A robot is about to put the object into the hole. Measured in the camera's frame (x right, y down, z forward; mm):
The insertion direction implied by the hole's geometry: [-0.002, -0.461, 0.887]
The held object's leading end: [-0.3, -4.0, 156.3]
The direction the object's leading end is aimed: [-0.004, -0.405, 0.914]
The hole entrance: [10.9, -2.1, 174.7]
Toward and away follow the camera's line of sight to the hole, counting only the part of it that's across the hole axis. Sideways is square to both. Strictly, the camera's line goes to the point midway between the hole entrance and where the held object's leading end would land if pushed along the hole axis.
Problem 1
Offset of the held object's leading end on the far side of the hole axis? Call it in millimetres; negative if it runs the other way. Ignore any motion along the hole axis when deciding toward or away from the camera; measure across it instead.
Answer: -11.0
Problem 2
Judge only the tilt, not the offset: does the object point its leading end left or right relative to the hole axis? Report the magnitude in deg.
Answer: 0°
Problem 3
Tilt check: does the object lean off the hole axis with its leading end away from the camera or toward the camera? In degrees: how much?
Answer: Away, 4°
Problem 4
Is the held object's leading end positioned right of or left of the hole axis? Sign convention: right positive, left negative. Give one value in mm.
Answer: -10.4
